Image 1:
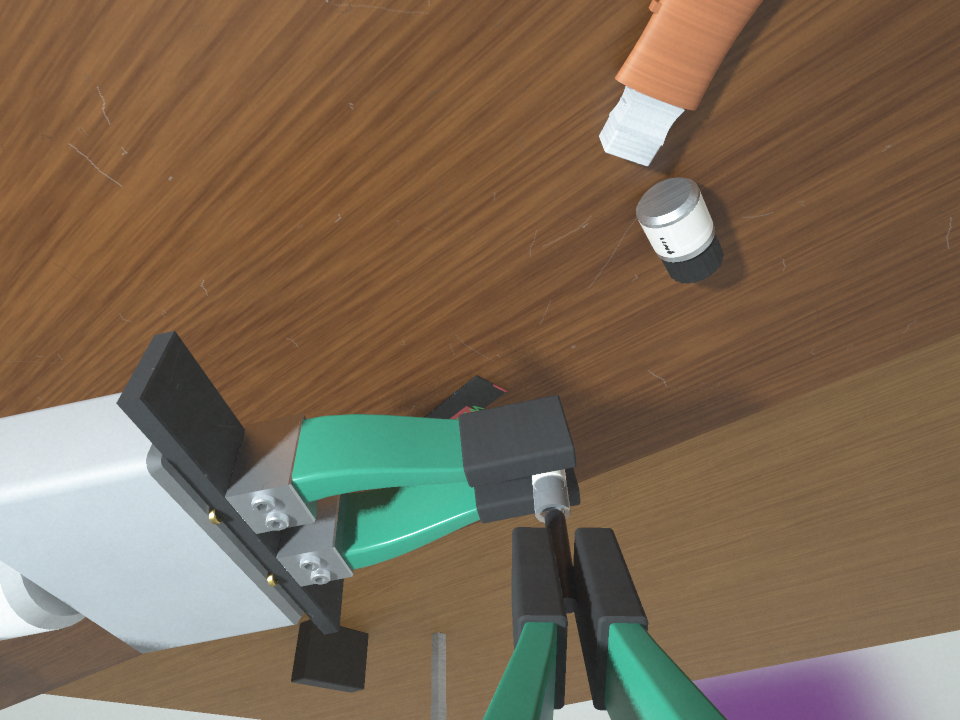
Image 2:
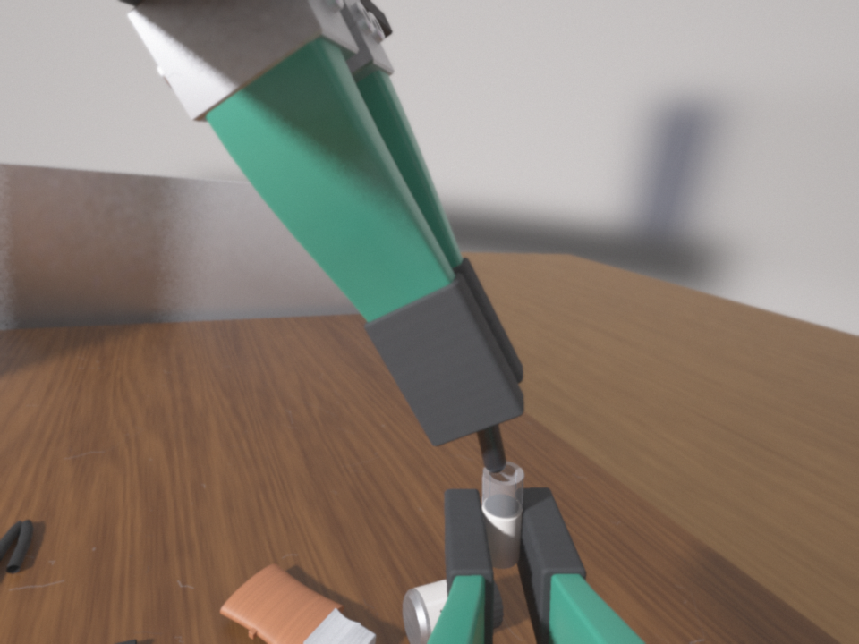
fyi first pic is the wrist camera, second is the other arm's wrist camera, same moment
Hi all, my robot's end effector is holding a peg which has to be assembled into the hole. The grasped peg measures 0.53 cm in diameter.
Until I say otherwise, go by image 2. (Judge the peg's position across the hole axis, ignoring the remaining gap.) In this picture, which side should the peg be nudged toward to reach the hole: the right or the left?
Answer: It should be nudged toward the right.

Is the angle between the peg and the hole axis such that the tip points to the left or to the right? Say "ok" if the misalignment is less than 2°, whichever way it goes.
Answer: right

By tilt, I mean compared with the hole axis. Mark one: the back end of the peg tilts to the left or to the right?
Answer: left
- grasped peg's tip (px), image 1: x=554, y=511
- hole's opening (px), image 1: x=552, y=513
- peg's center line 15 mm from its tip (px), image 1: x=560, y=559
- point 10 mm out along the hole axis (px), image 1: x=556, y=549
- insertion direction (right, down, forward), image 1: [0.00, -0.67, 0.75]
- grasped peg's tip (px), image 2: x=496, y=470
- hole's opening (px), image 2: x=503, y=472
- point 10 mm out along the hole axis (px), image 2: x=504, y=434
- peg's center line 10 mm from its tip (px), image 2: x=488, y=432
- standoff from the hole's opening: 0 mm
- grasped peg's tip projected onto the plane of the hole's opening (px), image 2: x=496, y=471
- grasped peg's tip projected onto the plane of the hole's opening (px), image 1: x=553, y=510
